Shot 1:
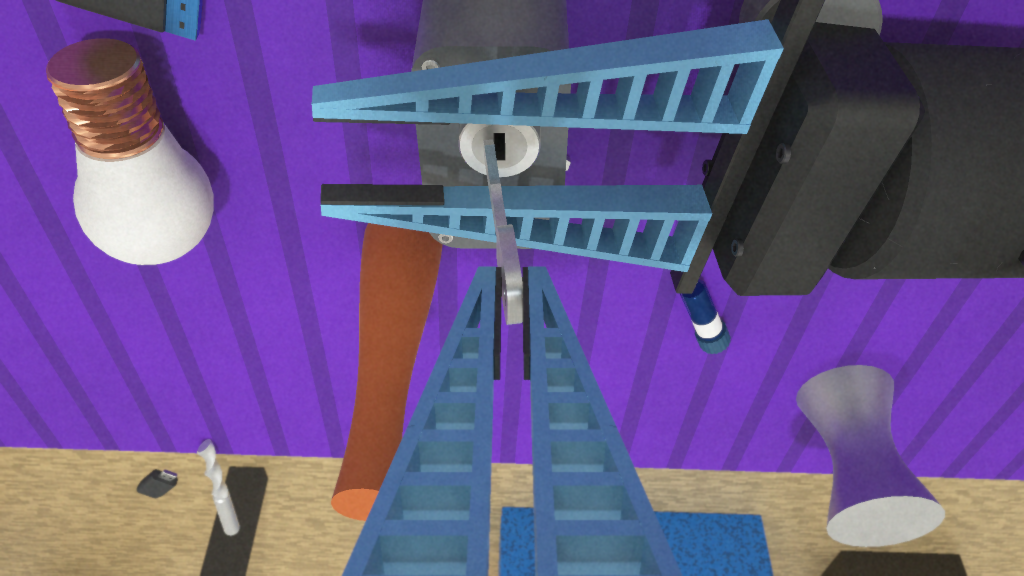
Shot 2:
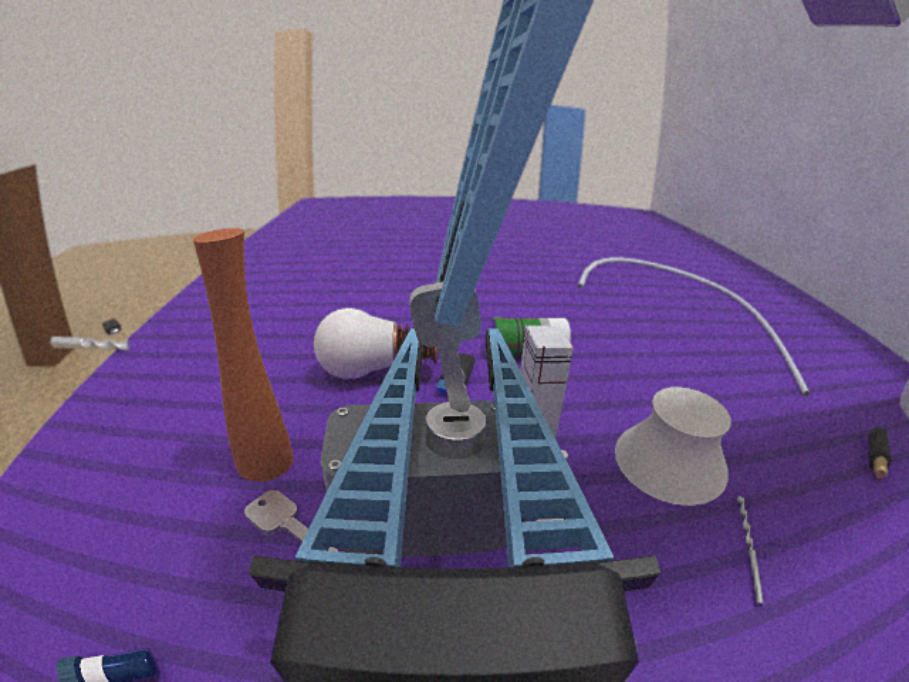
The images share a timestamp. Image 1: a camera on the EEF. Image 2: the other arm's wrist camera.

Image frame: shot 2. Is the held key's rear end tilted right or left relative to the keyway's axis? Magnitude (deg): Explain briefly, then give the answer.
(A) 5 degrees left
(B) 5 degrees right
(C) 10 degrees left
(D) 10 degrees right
Leading end at (463, 409)
30 mm back along its center line: (450, 340)
If it were straight, that would be at (467, 331)
The difference has a component of 16.4 px left
At about 3.25 px/mm, that's 16.4 / 3.25 = 5.0 mm
Its rear end leans asin(5.0 / 30) = 10° that way, so its leading end points right
Answer: C
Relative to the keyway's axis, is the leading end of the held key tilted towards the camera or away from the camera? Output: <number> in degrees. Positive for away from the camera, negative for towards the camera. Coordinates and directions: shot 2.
10
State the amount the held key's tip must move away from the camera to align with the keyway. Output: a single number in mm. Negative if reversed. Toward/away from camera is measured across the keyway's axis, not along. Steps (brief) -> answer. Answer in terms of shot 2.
Shot 2: leading end at (463, 409), keyway at (456, 418)
Shot 1: leading end at (488, 143), keyway at (499, 146)
Let g be the gap along the axis, d the offset away from shot 2's camera, and s the offset to the right in shot 2
s ≈ 2.3 mm
In shot 2 it looks 3.5 mm out along the axis: 0.79 g + 0.61 d - 0.01 s = 3.5
In shot 1 it looks -2.9 mm across the axis (right is positive): -0.99 d + 0.12 s = -2.9
Solving: g = 2.0 mm, d = 3.2 mm
Answer: -3.2
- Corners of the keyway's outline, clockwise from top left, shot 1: (493, 132), (505, 132), (505, 160), (493, 160)
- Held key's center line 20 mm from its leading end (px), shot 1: (498, 206)
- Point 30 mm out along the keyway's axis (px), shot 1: (496, 227)
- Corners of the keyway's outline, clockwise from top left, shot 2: (442, 416), (468, 415), (469, 421), (443, 422)
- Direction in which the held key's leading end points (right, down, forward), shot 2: [0.14, 0.79, 0.60]
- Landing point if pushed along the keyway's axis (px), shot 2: (463, 413)
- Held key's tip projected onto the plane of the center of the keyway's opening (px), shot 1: (488, 138)
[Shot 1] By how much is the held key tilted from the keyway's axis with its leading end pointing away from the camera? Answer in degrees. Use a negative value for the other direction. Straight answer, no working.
-11
